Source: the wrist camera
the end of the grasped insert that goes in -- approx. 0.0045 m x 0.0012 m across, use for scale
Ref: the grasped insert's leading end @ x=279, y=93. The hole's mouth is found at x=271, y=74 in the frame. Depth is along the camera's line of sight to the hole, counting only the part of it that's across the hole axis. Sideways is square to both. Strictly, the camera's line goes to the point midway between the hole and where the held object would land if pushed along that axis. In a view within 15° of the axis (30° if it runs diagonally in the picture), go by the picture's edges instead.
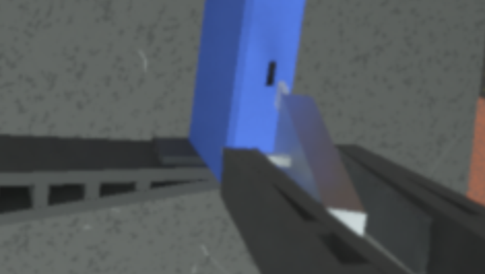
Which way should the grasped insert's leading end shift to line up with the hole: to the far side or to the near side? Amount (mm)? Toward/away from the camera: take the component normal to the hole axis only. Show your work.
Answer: Tip at x=279, y=93, hole at x=271, y=74
Gap along the axis ≈ 1.5 mm
Pushed straight in, it lands at x=275, y=89
Its miss has a component of 14.1 px to the far side
Scale that way ≈ 5.05 px/mm
Offset = 14.1 / 5.05 = 2.8 mm
Answer: 2.8 mm to the near side
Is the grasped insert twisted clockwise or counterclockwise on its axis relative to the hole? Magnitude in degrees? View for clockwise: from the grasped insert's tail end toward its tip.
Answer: 0°
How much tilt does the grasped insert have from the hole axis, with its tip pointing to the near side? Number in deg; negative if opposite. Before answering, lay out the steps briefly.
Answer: Tip at x=279, y=93
30 mm back along its center line: x=317, y=192
If it were straight, that would be at x=389, y=199
The difference has a component of 43.7 px to the near side
At about 6.08 px/mm, that's 43.7 / 6.08 = 7.2 mm
Its tail end leans asin(7.2 / 30) = 14° that way, so its tip points to the far side
Answer: -14
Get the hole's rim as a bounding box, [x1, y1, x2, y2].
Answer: [265, 61, 277, 87]
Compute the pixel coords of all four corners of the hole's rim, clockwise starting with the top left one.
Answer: x=268, y=61, x=277, y=61, x=273, y=86, x=265, y=87
